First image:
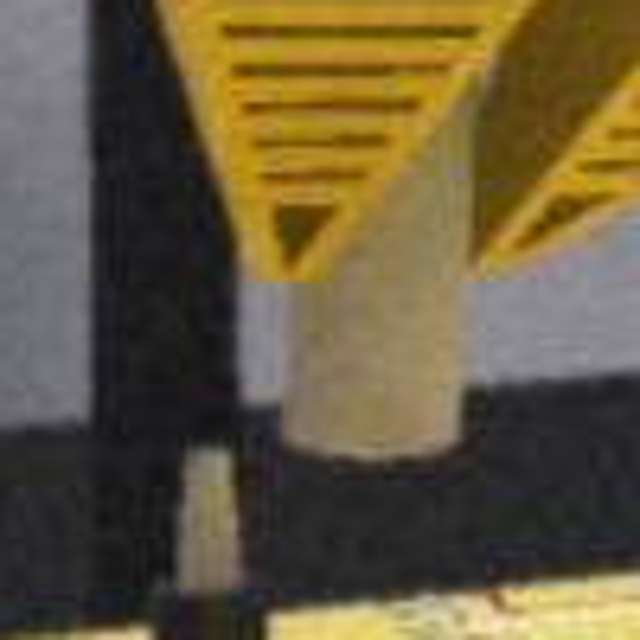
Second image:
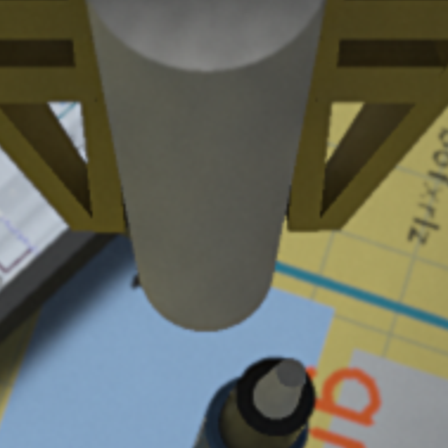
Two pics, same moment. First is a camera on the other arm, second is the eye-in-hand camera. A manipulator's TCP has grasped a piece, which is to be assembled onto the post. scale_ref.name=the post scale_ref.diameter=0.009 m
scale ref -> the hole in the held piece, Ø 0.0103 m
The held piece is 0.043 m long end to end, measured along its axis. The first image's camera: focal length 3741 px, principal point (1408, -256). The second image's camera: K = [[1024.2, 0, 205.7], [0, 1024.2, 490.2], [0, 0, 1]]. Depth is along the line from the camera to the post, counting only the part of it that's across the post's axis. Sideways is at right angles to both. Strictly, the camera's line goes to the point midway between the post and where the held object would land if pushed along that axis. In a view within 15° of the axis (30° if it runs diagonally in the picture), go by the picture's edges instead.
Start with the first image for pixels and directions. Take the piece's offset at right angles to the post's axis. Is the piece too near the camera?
Yes

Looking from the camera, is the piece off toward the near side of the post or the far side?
Near side

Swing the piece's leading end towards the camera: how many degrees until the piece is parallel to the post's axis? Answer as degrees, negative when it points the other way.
-1.5

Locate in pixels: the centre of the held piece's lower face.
(369, 440)

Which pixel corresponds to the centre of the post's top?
(208, 451)

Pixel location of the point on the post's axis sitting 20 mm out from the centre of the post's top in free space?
(205, 175)

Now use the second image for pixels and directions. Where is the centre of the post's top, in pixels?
(291, 372)

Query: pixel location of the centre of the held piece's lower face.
(206, 267)

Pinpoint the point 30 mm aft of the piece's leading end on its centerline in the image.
(206, 93)

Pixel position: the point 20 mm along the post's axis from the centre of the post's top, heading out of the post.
(335, 304)

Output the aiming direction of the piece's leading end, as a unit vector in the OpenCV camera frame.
[0.00, 0.14, 0.99]

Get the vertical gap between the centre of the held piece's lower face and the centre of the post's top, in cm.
0.11 cm

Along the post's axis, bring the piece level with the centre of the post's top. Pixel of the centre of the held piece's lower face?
(205, 271)

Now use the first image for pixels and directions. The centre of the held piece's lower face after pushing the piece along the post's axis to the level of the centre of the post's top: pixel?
(369, 456)

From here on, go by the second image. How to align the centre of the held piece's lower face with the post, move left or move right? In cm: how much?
right, 1.06 cm

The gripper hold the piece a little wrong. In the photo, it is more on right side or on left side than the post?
Left side

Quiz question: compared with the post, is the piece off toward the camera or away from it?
Away from it

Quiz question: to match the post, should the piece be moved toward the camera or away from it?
Toward it
